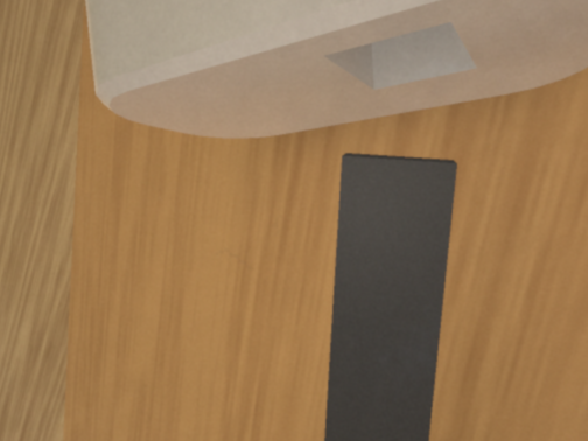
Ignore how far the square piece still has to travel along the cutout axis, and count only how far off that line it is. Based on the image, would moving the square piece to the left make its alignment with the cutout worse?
Yes
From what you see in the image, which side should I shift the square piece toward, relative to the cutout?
The right
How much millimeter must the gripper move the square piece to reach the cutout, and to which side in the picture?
1.4 mm to the right
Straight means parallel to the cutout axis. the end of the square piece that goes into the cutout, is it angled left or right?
right
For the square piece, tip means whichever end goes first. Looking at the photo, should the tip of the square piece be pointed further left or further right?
It should be pointed further left.
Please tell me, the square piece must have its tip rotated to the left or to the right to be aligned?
To the left.
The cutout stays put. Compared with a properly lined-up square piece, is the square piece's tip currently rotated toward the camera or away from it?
The tip is rotated 2.7° toward the camera.
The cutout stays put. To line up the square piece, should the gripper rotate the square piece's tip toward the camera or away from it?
Rotate the tip 2.7° away from the camera.
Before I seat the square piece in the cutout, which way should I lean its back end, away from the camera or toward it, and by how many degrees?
Toward the camera, by 2.7 degrees.
